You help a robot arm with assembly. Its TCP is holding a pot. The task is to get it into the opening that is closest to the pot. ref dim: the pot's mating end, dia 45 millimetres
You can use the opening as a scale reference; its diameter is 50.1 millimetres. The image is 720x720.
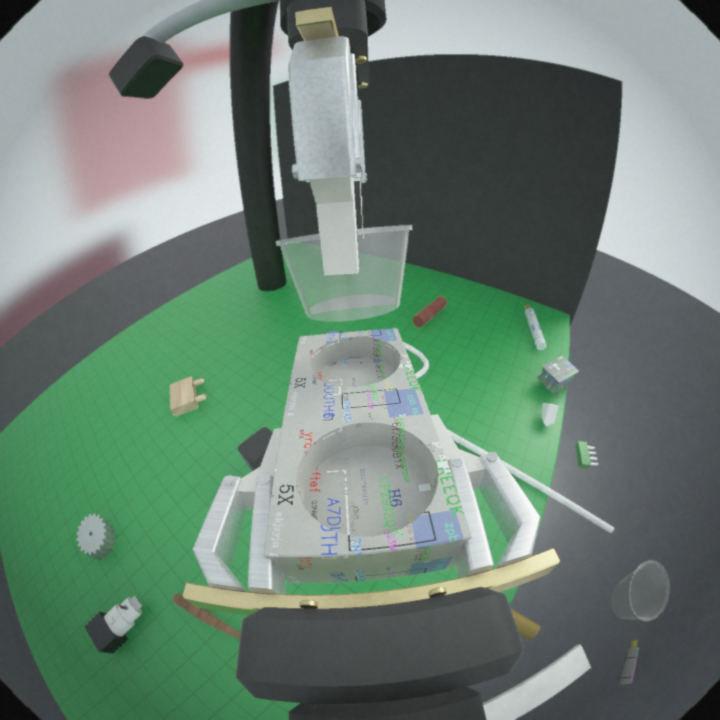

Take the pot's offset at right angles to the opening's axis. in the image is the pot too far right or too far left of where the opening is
too far right

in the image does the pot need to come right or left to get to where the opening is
left

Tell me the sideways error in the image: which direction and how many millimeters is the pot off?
Right, 1 mm

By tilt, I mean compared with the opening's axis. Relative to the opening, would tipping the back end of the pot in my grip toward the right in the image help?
Yes

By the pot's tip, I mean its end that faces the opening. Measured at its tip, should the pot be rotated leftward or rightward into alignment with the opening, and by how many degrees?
Leftward, 3°

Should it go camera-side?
No.

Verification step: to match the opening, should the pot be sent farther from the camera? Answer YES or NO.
YES

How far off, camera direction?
3 mm too close to the camera.

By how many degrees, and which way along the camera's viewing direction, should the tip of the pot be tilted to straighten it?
8° away from the camera

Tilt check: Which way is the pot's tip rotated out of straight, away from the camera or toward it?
The tip is rotated 8° toward the camera.
